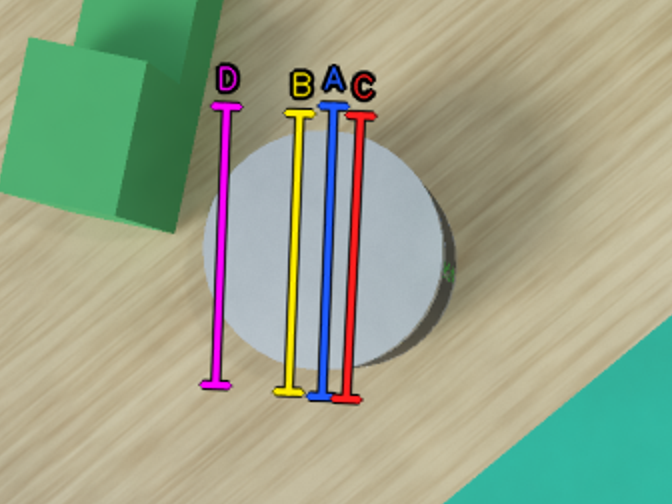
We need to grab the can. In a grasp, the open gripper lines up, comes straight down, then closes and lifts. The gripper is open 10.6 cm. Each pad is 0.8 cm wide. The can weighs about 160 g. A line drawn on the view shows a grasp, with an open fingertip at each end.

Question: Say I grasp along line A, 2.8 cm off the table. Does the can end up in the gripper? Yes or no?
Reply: Yes
